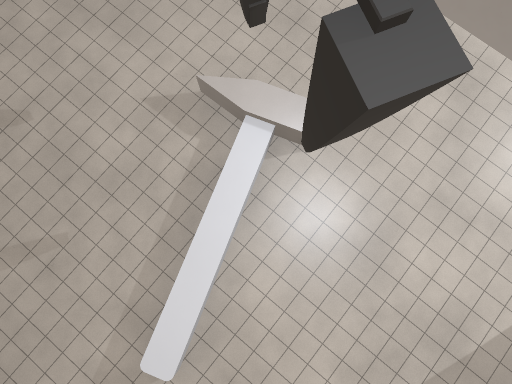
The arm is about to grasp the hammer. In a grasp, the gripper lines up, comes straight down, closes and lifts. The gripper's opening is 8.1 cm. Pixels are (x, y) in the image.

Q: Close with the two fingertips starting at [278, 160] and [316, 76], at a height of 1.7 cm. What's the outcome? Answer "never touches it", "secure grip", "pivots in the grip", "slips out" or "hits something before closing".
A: secure grip
